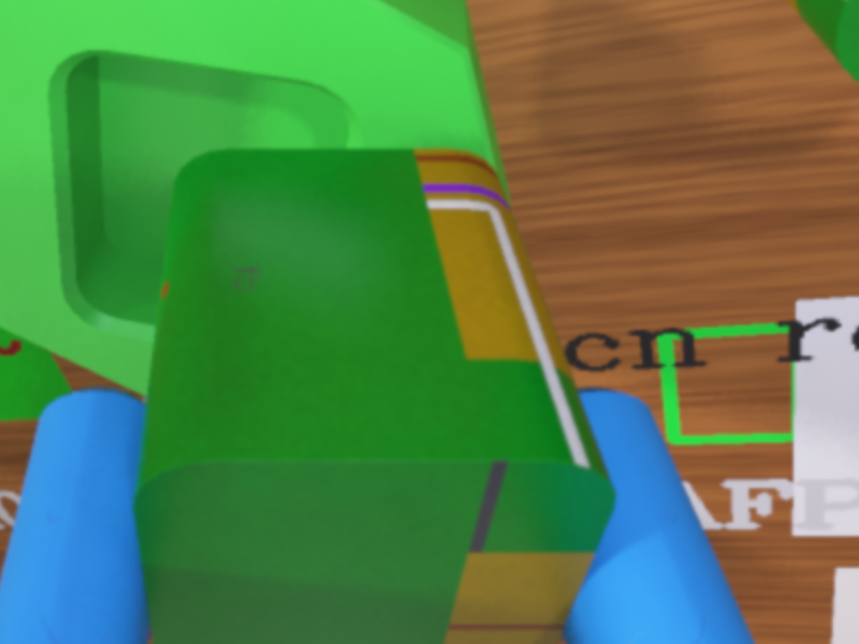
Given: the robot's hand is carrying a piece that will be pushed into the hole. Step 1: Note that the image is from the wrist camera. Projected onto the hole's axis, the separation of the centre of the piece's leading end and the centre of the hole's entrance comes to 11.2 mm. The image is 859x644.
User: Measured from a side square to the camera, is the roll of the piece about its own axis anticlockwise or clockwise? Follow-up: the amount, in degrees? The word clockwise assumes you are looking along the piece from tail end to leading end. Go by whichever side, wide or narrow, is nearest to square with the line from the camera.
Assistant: 6° clockwise
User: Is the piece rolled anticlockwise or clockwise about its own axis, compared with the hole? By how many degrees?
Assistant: 4° anticlockwise
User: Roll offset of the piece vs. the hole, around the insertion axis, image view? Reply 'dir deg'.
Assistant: ccw 4
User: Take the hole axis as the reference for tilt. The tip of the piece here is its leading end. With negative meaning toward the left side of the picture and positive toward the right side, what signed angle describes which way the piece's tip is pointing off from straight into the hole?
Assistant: -10°
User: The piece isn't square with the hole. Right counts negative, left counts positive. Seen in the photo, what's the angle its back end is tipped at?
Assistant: -10°
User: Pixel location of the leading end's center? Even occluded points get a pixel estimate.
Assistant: (328, 298)
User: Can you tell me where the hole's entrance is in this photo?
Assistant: (196, 224)
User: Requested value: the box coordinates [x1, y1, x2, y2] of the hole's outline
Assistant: [57, 53, 355, 365]
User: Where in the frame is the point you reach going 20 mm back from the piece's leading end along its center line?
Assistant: (341, 433)
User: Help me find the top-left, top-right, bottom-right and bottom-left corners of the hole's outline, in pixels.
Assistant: (57, 53), (355, 100), (312, 365), (74, 319)
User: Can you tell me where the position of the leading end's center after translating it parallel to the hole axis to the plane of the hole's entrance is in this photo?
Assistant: (336, 242)
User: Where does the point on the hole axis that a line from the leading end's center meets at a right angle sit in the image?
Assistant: (178, 277)
